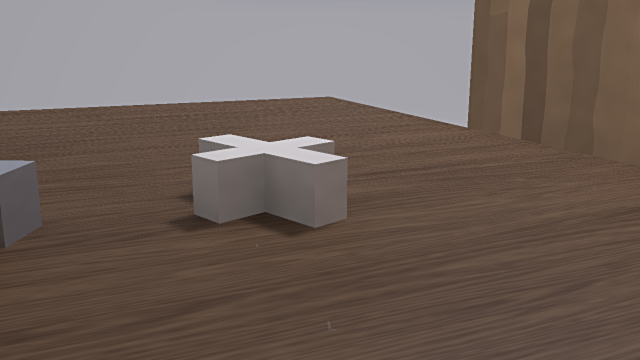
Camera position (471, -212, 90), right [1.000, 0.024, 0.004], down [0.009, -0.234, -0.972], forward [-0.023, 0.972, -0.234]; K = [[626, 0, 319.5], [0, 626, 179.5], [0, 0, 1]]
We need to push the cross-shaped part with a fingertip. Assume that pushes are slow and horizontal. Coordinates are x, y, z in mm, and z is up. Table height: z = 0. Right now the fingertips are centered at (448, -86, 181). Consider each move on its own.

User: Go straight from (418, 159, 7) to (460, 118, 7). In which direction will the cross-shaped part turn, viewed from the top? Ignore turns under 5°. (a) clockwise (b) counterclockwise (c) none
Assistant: a

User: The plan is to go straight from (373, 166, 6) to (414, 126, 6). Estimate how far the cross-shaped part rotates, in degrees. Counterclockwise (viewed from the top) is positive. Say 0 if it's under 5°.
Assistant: 0

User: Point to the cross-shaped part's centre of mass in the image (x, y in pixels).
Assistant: (267, 175)
